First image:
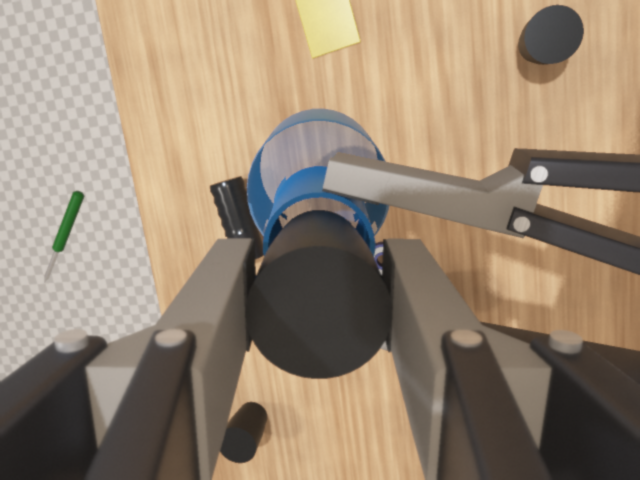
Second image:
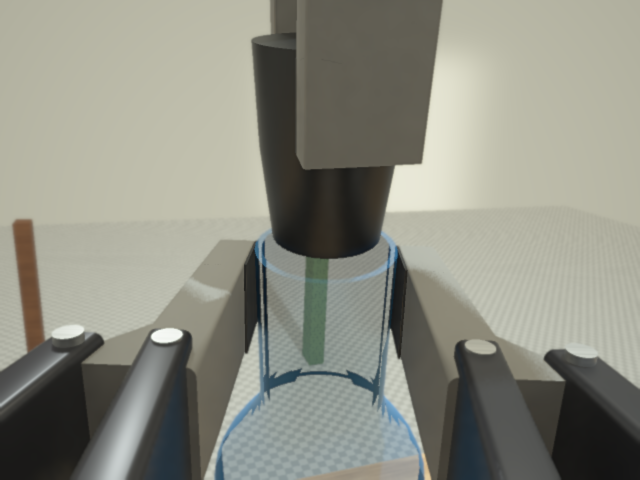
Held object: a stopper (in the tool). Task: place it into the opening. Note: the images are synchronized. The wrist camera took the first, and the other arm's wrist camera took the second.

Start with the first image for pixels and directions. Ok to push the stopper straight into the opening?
Yes. It's lined up and straight, so slide it straight in.
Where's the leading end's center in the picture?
x=318, y=251
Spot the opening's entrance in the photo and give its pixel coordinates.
x=319, y=247
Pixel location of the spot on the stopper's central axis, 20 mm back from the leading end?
x=318, y=275
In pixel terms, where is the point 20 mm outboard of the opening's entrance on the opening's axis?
x=319, y=270
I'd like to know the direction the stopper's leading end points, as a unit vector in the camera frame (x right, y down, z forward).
[0.00, -0.31, 0.95]
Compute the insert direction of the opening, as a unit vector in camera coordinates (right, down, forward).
[0.00, -0.31, 0.95]
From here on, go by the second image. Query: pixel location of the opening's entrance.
x=326, y=246
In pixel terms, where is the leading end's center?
x=326, y=233
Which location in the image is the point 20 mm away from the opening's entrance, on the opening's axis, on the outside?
x=328, y=171
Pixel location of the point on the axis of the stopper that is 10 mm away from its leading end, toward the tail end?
x=327, y=195
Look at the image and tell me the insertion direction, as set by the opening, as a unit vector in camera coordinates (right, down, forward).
[-0.02, 0.89, 0.45]
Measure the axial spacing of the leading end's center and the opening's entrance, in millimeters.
3.7 mm
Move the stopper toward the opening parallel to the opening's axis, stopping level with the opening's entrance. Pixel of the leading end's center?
x=325, y=246
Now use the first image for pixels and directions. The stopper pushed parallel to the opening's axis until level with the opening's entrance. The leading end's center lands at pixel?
x=318, y=247
